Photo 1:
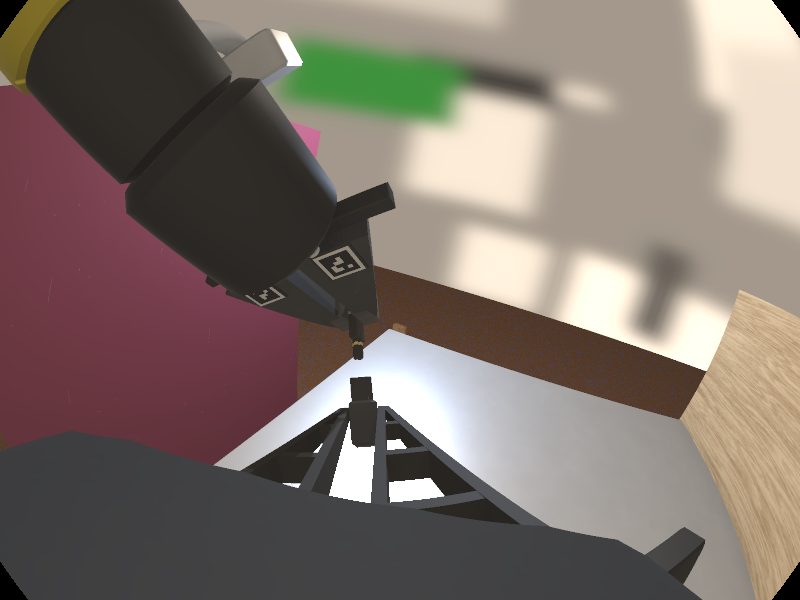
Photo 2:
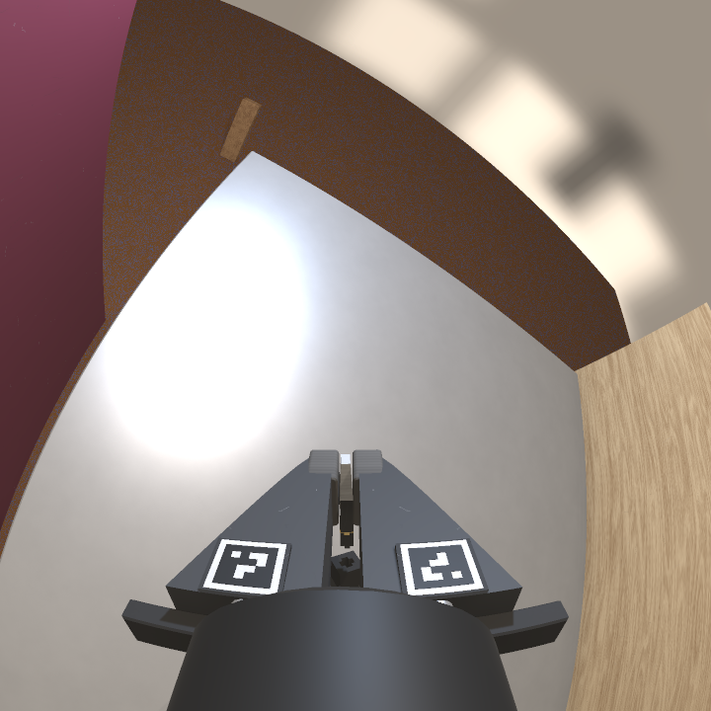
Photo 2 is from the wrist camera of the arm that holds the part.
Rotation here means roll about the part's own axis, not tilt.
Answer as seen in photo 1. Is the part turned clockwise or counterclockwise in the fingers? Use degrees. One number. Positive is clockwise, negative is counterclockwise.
2.1
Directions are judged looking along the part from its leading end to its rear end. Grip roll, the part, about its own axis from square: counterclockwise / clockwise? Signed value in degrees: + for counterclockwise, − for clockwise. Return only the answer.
-2.1
